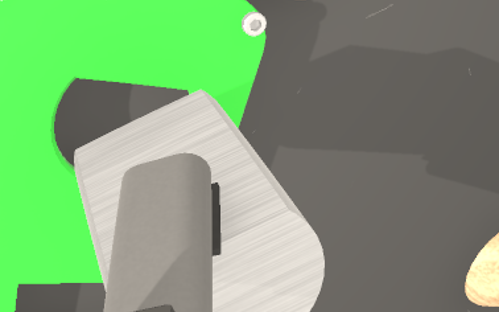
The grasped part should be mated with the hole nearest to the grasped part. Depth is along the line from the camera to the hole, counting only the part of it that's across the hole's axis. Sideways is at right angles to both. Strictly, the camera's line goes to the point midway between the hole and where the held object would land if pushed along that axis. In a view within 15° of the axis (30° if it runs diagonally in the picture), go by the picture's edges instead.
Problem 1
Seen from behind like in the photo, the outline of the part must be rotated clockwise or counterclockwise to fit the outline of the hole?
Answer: clockwise
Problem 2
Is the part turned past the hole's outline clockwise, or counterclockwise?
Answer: counterclockwise
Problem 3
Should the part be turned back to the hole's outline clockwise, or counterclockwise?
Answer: clockwise
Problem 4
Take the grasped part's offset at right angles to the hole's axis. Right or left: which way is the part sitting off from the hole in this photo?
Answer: right
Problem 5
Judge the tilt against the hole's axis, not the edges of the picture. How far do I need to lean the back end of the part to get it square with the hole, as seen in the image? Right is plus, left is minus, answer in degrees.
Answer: 3°
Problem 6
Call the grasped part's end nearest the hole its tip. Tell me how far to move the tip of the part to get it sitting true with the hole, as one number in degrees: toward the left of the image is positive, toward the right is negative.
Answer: 3°
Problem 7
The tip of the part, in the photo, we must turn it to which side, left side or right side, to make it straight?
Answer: left
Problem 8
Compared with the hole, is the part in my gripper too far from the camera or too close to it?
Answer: It's too close to the camera.
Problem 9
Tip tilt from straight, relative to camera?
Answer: 2° away from the camera.
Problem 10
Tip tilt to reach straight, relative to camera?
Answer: 2° toward the camera.
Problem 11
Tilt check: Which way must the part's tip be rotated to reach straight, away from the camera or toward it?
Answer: The tip must be rotated 2° toward the camera.
